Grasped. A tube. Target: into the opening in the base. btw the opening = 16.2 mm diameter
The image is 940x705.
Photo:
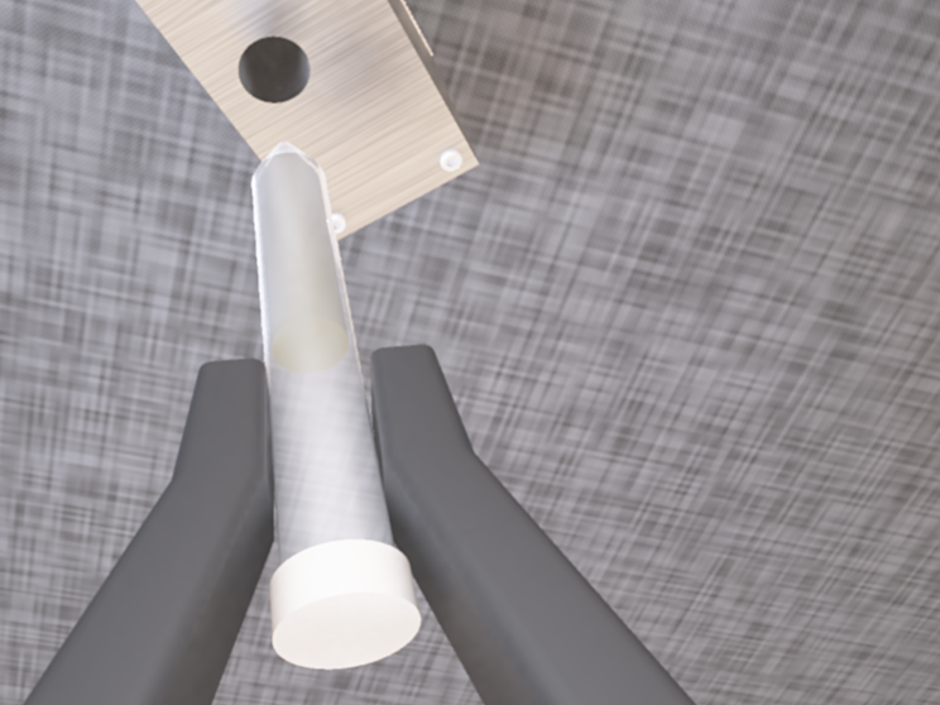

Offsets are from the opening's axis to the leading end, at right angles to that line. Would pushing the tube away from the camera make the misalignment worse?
Yes
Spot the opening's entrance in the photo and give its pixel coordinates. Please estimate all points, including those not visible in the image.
[274, 70]
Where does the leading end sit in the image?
[284, 149]
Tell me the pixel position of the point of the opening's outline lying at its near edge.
[269, 36]
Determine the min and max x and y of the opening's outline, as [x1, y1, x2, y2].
[237, 36, 310, 103]
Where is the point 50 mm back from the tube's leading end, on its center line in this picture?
[305, 310]
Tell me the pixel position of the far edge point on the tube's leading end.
[285, 156]
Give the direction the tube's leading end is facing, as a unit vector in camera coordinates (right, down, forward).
[-0.16, -0.65, 0.74]
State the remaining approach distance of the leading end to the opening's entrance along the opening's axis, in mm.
25.7 mm
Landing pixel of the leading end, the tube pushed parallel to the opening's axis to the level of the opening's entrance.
[276, 90]
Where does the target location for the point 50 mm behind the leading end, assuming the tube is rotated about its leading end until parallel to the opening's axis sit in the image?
[305, 310]
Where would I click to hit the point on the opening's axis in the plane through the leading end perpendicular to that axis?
[282, 128]
